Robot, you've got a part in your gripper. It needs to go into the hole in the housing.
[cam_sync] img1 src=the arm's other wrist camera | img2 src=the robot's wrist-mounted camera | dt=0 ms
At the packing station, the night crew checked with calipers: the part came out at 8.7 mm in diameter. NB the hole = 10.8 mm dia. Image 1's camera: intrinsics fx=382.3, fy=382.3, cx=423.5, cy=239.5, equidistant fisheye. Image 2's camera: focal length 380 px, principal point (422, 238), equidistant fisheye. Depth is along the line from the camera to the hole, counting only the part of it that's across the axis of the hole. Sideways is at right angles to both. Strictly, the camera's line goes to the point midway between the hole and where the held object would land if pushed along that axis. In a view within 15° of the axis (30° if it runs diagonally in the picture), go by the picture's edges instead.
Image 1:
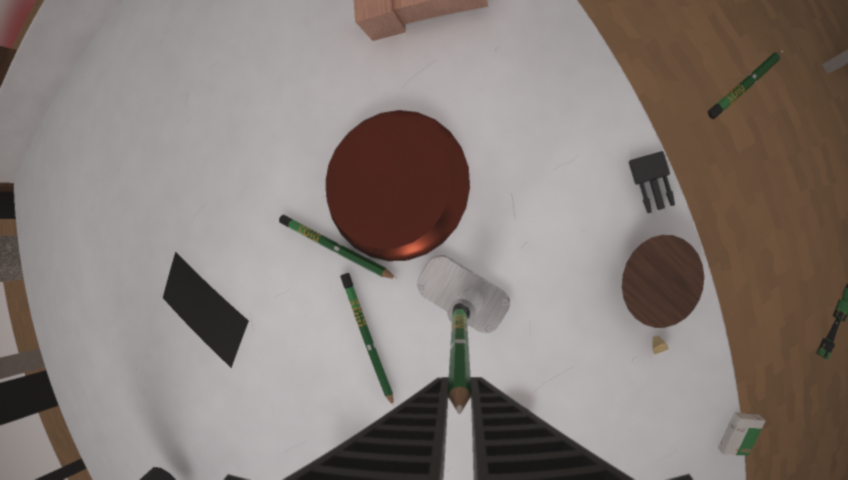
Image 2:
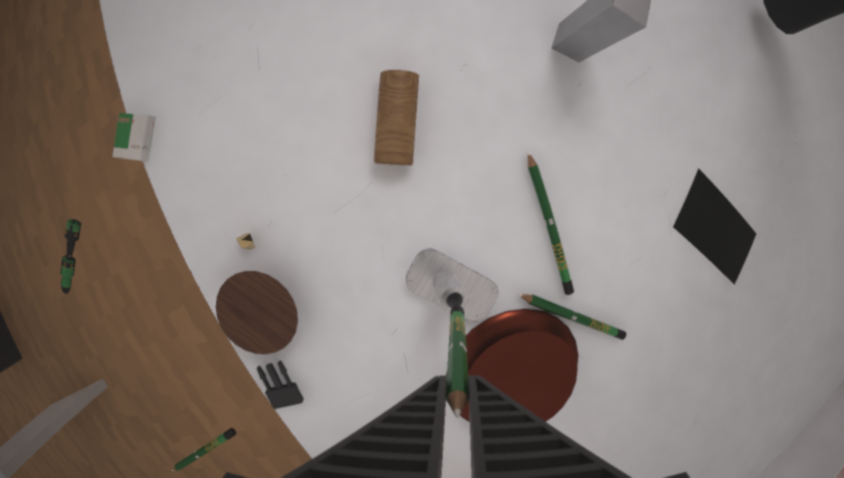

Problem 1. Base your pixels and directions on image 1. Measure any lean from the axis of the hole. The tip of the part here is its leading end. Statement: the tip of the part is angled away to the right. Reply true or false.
false
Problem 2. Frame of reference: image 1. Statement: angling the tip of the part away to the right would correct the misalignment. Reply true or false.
true
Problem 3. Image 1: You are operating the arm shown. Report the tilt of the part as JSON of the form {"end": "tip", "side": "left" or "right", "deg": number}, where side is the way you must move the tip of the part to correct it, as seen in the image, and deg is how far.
{"end": "tip", "side": "right", "deg": 10}
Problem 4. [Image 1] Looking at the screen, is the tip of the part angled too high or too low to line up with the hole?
Too high
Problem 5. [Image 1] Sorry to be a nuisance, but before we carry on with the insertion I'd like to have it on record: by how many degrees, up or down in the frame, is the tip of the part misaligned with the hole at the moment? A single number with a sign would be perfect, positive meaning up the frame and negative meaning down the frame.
+4°
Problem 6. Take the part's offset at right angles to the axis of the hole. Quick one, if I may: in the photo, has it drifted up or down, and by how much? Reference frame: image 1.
Up, 4.3 mm
